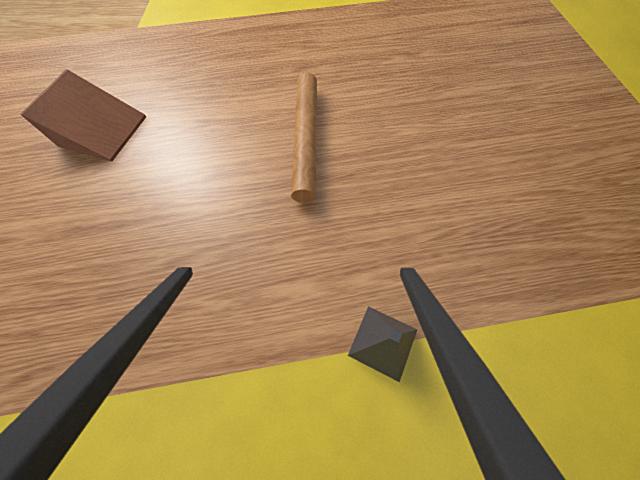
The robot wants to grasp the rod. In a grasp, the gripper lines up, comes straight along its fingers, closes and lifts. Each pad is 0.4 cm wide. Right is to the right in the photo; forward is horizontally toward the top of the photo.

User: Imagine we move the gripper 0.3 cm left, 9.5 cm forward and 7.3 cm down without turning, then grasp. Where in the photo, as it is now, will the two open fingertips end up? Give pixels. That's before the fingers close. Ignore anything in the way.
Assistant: (251, 178) and (356, 178)

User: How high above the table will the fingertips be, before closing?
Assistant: 2.1 cm

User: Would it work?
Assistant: No

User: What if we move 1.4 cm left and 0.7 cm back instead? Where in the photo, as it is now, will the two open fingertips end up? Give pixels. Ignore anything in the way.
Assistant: (151, 288) and (364, 289)

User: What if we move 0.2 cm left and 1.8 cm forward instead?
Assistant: (196, 227) and (390, 227)

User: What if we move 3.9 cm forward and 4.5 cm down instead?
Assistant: (237, 230) and (372, 230)

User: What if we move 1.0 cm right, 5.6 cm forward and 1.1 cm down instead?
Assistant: (244, 168) and (402, 168)

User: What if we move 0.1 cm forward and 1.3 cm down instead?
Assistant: (205, 277) and (392, 278)

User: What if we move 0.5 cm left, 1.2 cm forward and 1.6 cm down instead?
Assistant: (200, 257) and (376, 257)

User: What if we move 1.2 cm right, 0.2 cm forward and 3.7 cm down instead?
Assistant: (249, 290) and (406, 291)
